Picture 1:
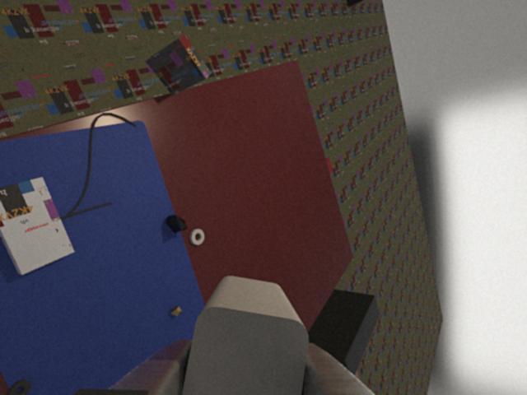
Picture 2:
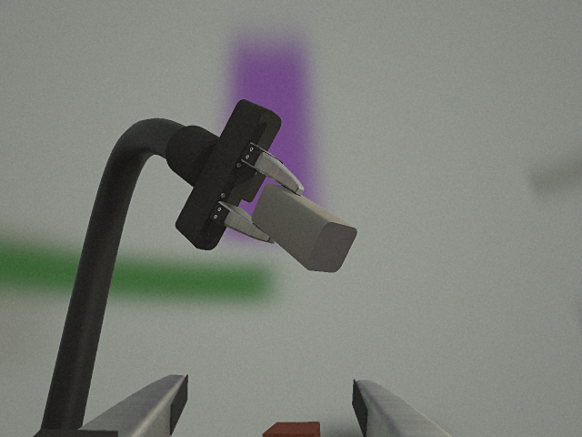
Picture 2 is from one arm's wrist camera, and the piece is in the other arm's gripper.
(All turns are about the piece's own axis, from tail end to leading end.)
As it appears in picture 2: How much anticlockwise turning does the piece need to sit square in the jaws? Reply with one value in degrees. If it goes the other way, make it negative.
-7.5
